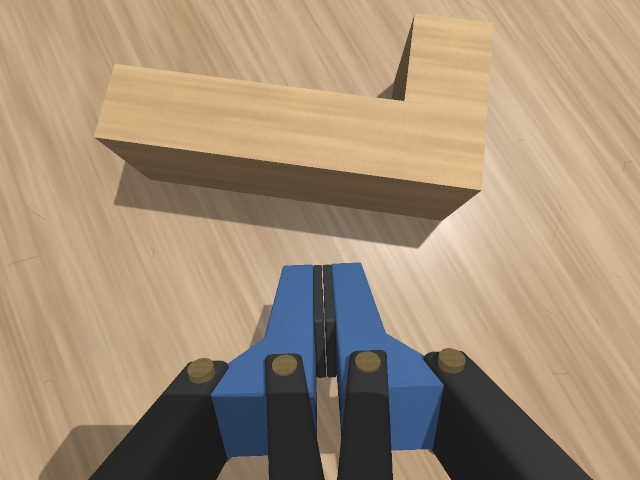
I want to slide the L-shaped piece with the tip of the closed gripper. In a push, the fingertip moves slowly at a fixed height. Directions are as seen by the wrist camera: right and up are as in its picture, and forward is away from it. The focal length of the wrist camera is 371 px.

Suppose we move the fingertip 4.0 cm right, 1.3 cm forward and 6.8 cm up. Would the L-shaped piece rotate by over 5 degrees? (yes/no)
yes

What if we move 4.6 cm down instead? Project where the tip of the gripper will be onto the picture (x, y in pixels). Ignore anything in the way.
[323, 450]

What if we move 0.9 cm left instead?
[292, 291]
